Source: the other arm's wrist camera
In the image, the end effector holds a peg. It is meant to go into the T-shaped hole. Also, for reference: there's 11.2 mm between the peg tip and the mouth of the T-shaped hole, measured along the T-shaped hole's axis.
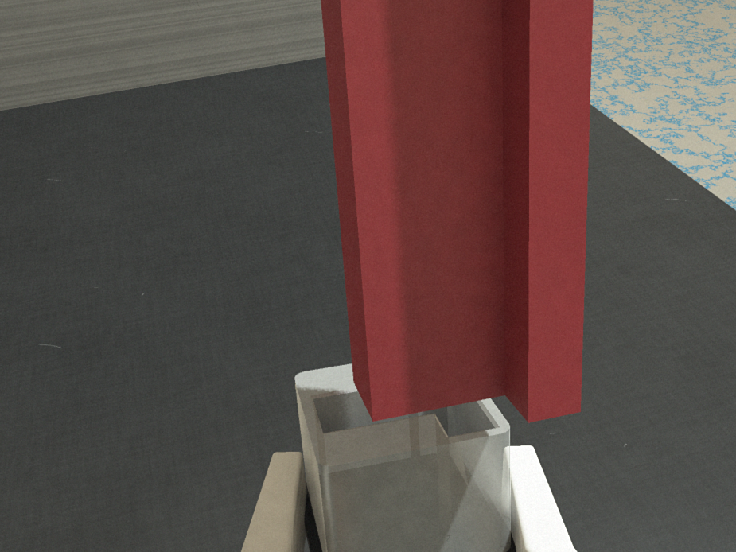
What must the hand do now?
Move the peg 7.7 mm to the left and 16.0 mm away from the viewer. Then guide it straight in.
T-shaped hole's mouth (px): (394, 399)
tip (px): (451, 383)
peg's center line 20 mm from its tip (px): (446, 227)
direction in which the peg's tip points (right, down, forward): [0.06, 0.93, 0.35]
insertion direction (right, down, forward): [0.06, 0.93, 0.35]
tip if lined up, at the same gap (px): (389, 330)
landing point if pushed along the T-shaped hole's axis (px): (454, 461)
